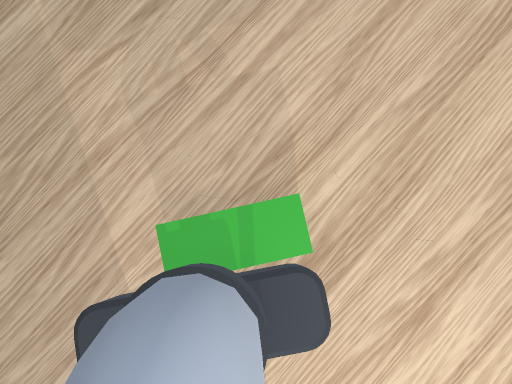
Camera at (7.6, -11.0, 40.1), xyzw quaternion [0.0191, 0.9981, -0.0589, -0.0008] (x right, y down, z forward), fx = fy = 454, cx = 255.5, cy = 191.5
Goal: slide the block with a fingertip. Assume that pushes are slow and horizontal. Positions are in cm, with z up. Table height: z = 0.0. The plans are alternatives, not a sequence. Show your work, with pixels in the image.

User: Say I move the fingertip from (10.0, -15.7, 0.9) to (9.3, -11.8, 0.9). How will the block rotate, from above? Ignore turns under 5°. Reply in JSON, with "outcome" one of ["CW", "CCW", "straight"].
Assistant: Center of mass: (235, 239)
Path: (226, 192) to (236, 237)
The line of the push goes through the center of mass.
That leaves almost no lever to turn it.
Answer: {"outcome": "straight"}

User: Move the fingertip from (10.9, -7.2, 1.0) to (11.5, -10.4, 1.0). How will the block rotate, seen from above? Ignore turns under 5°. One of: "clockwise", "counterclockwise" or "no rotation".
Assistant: Center of mass: (235, 239)
Path: (219, 292) to (211, 254)
Looking along the push, its line passes 2.4 cm left of the center of mass.
Pushing on the left turns it clockwise.
Answer: clockwise
